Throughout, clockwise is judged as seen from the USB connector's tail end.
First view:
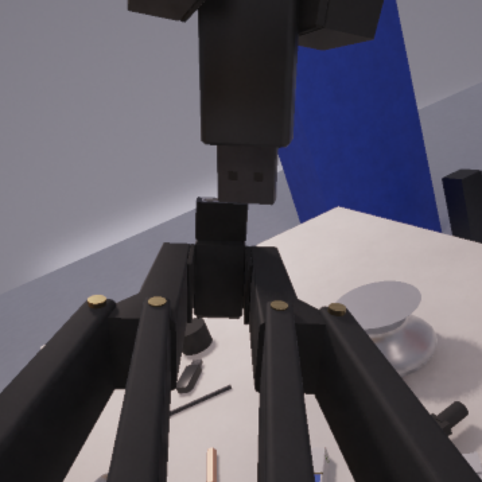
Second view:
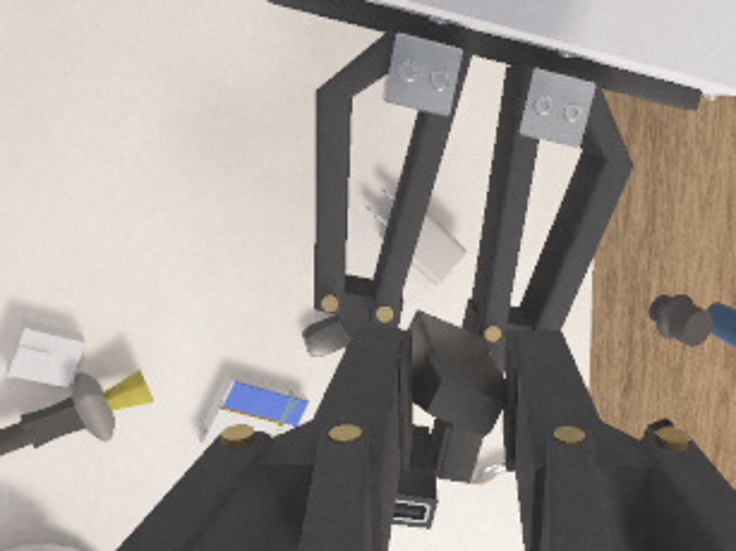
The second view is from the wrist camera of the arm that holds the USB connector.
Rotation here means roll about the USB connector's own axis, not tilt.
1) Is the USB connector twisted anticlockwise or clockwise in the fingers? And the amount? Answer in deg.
Clockwise, 25.1°

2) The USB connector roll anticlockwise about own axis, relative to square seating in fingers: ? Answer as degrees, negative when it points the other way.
-25.1
